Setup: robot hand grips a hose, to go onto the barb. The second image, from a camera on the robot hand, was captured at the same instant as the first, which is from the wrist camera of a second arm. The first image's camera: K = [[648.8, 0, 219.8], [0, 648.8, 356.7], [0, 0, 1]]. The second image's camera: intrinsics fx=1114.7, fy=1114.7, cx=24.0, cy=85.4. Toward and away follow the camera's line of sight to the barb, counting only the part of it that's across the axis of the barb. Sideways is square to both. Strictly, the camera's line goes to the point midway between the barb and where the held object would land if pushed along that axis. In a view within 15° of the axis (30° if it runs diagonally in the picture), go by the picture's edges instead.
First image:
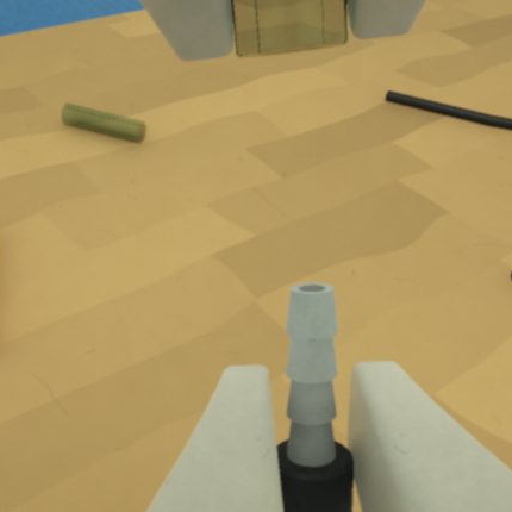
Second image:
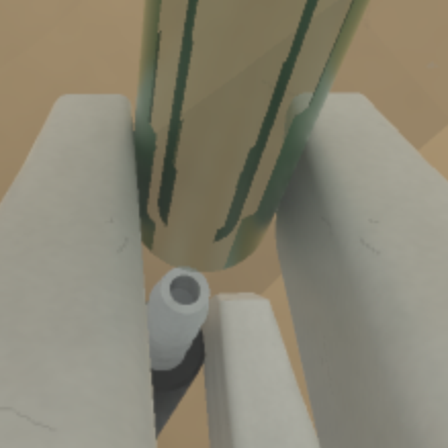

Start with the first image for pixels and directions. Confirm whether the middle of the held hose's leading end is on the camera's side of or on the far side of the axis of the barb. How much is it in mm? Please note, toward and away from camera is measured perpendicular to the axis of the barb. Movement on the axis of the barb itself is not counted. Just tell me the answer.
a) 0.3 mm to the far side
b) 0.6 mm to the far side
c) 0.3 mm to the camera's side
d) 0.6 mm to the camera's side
d
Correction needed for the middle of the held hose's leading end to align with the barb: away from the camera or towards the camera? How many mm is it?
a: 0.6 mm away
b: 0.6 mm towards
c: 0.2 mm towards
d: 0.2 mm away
a
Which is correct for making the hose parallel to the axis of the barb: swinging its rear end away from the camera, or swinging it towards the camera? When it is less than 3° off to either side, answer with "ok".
ok
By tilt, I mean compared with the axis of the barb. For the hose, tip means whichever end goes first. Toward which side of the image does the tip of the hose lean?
Right
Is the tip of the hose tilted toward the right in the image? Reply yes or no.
yes
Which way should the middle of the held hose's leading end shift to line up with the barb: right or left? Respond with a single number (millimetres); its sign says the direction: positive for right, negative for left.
2.4
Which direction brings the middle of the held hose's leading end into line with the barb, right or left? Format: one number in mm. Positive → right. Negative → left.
2.4
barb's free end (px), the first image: [312, 288]
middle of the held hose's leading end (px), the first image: [291, 50]
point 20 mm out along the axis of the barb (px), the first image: [313, 117]
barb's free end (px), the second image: [185, 290]
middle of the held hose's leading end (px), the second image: [199, 204]
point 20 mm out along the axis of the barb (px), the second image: [214, 226]
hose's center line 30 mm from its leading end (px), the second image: [240, 42]
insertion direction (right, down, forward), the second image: [0.00, 0.45, 0.89]
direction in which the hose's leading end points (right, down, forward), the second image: [0.06, 0.43, 0.90]
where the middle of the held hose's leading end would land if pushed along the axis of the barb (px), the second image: [163, 294]
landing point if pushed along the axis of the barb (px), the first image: [292, 289]
